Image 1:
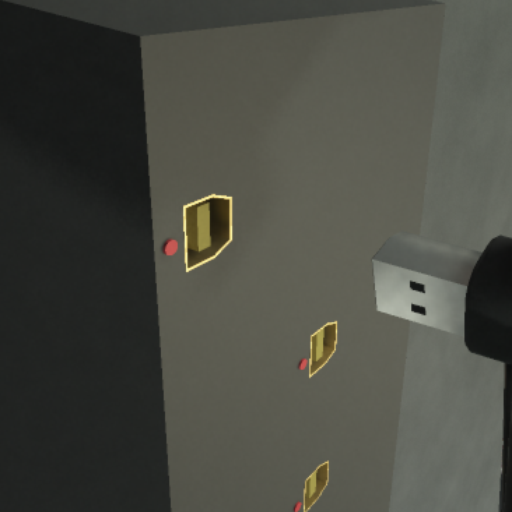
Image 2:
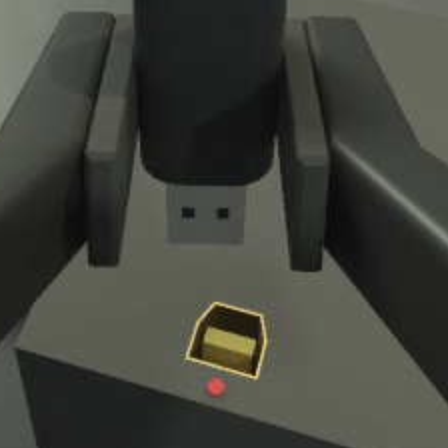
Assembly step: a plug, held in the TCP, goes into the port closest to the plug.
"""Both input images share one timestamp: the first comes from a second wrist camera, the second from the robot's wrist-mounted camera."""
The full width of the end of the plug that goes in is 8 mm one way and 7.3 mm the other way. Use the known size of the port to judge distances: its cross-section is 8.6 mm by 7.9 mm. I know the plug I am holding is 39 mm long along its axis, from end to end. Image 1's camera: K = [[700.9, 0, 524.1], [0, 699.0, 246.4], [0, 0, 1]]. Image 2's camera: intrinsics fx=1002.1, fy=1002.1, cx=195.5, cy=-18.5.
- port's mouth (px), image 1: [208, 228]
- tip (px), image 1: [387, 266]
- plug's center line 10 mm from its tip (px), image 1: [465, 288]
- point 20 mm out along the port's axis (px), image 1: [341, 272]
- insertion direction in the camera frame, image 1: [-0.93, -0.28, 0.24]
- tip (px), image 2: [205, 216]
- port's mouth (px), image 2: [229, 338]
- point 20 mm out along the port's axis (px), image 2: [236, 252]
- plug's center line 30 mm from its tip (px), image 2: [209, 14]
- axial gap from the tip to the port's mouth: 27 mm
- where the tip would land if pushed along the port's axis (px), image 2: [201, 336]
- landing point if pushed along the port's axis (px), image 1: [203, 206]
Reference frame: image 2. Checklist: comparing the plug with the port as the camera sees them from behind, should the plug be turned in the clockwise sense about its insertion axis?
Yes
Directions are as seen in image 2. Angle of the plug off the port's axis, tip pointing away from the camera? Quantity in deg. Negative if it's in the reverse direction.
-2.1
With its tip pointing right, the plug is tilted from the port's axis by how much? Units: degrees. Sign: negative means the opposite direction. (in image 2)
0.6
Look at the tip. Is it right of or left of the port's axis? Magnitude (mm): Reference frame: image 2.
left, 4 mm
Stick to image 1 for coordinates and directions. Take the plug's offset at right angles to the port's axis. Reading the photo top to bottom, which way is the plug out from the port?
Toward the top
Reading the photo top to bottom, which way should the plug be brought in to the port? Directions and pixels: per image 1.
Toward the bottom
